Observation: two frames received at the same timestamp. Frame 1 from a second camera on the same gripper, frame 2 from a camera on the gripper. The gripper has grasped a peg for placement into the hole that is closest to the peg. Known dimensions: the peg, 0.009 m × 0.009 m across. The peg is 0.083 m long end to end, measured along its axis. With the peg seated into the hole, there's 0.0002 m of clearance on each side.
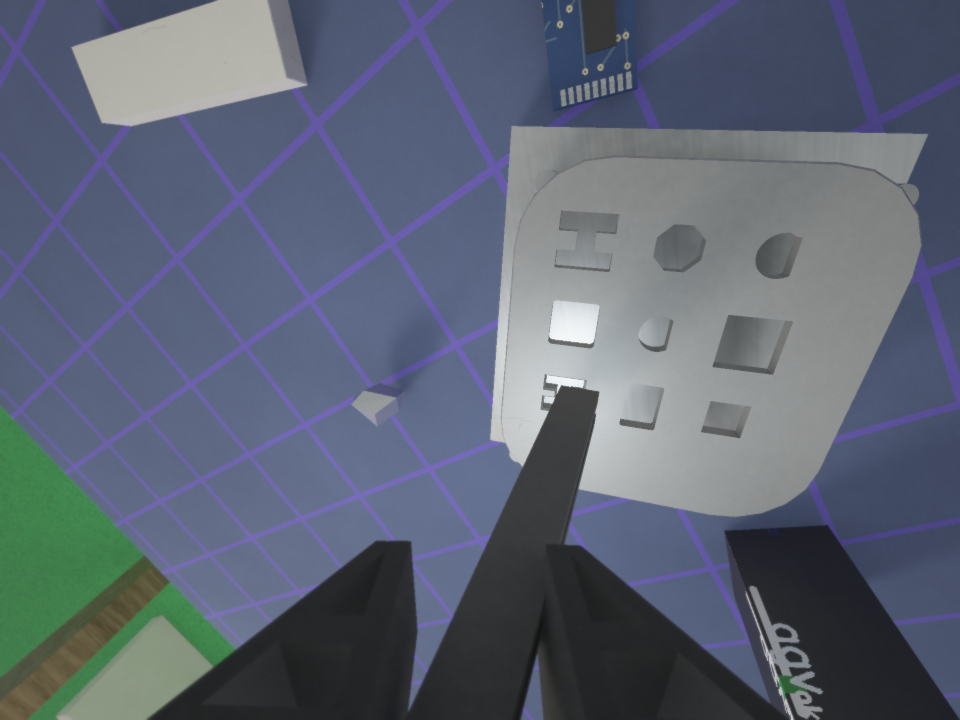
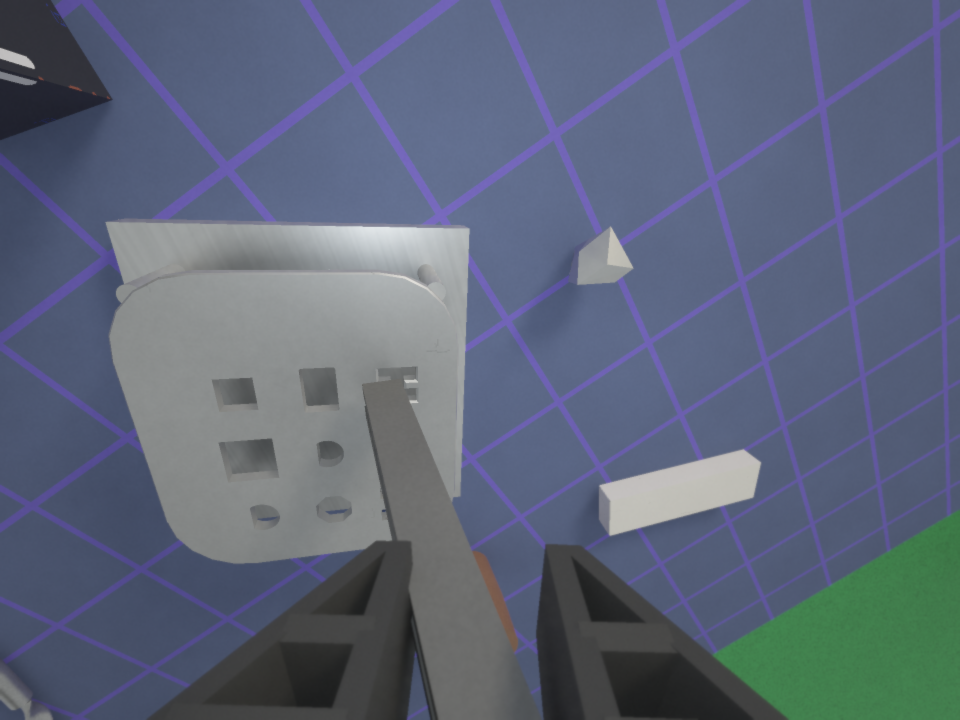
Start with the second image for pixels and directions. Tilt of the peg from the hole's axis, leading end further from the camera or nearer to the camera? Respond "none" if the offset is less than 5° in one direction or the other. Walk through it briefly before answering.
If it were straight, the peg would be seen about 28° from end-on
It's seen about 29° from end-on
Its rear end leans 29 - 28 = 1° further from the camera, so its leading end points nearer to the camera
Final answer: none
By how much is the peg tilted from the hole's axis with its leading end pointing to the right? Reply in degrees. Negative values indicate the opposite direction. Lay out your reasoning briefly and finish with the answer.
Leading end at x=382, y=397
50 mm back along its center line: x=432, y=560
If it were straight, that would be at x=387, y=567
The difference has a component of 45.7 px to the right
At about 7.26 px/mm, that's 45.7 / 7.26 = 6.3 mm
Its rear end leans asin(6.3 / 50) = 7° that way, so its leading end points to the left
Final answer: -7
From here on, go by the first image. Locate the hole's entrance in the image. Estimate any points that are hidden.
x=563, y=395
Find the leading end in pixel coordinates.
x=578, y=404
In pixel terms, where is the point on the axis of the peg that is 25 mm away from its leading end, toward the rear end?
x=557, y=462
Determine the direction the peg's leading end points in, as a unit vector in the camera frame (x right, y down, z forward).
[0.37, -0.38, 0.85]
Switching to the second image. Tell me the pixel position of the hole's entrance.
x=397, y=386
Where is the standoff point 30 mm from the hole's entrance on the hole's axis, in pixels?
x=404, y=456
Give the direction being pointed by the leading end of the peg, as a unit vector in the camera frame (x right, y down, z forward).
[-0.32, -0.41, 0.85]
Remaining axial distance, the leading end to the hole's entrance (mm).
4.6 mm
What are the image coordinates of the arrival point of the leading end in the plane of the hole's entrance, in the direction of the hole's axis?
x=382, y=388
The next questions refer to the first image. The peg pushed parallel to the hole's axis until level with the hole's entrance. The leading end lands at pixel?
x=578, y=395
